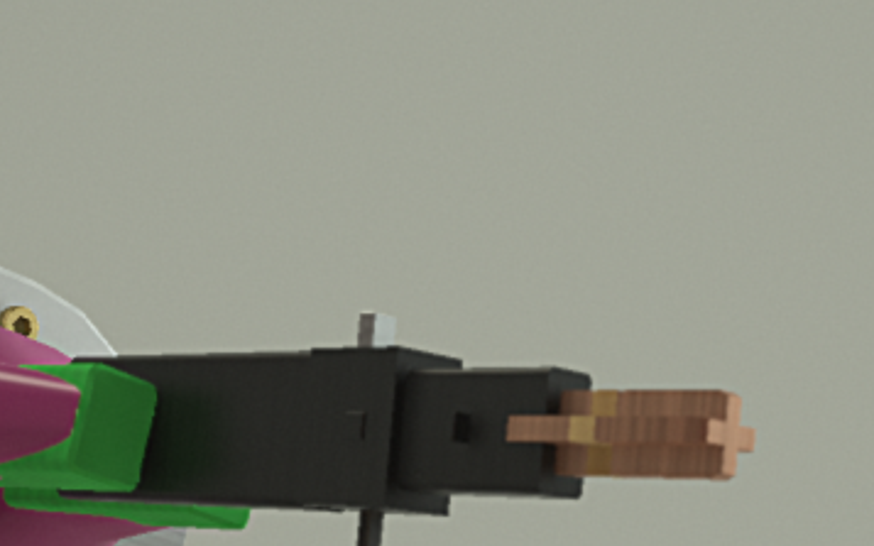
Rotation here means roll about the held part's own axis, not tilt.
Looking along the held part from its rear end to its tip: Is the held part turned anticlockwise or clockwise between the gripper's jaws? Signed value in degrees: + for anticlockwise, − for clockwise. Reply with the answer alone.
-10
